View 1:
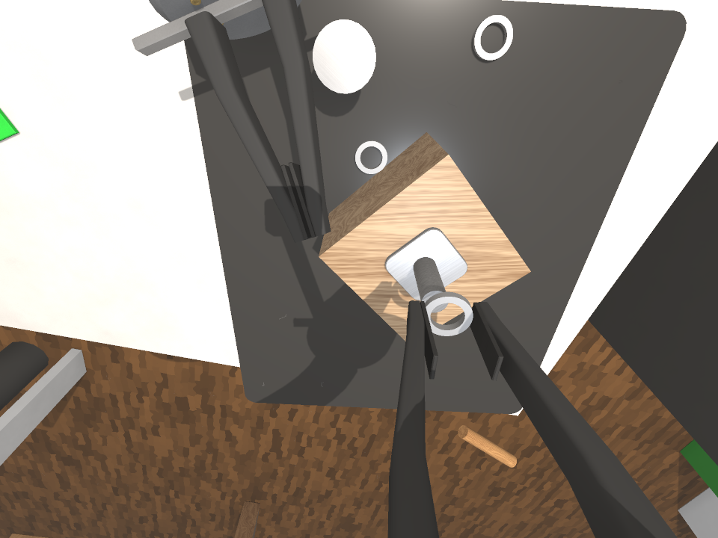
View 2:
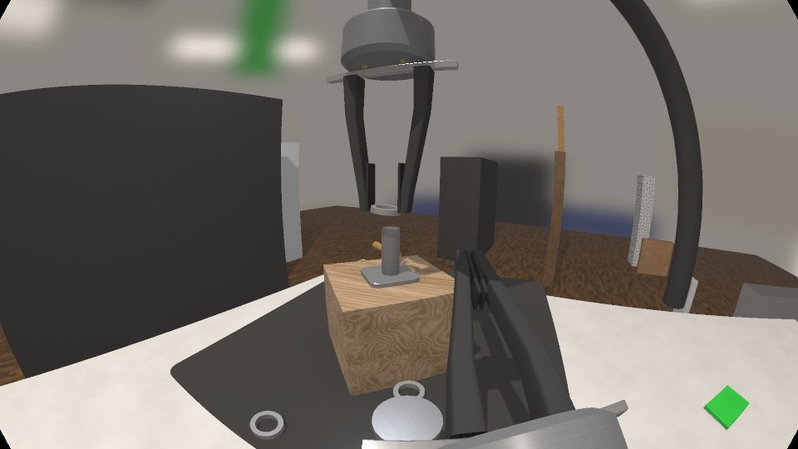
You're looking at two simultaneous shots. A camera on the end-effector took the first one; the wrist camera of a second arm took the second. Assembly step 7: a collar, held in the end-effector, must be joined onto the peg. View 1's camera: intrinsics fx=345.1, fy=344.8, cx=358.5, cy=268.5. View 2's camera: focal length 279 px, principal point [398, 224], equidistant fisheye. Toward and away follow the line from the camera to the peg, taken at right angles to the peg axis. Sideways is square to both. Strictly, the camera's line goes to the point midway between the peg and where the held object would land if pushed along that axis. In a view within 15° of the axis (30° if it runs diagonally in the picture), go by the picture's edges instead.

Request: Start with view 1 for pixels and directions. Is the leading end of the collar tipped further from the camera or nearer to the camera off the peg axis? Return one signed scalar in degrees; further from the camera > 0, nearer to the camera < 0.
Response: 3
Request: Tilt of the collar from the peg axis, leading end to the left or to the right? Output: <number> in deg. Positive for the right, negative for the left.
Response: 5
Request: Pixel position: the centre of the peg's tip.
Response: [435, 301]
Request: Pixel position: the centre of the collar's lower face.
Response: [446, 311]
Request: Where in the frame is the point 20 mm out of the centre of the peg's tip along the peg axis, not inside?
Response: [441, 323]
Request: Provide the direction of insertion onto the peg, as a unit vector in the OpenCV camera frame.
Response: [0.01, -0.50, 0.86]
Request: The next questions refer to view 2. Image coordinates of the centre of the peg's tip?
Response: [390, 228]
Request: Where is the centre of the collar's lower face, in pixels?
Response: [385, 212]
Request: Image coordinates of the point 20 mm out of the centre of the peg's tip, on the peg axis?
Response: [390, 205]
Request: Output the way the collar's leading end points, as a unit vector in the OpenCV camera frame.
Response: [-0.10, 0.97, 0.22]
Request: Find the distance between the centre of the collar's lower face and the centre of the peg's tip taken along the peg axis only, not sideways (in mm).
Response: 13.7 mm
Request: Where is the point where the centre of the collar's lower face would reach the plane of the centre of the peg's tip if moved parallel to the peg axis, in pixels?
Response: [385, 228]
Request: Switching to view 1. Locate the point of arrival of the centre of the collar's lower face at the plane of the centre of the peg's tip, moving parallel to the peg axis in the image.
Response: [441, 297]
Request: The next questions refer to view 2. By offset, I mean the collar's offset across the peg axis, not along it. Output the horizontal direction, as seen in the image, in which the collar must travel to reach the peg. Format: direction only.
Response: right
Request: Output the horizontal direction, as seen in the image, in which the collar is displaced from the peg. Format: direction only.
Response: left
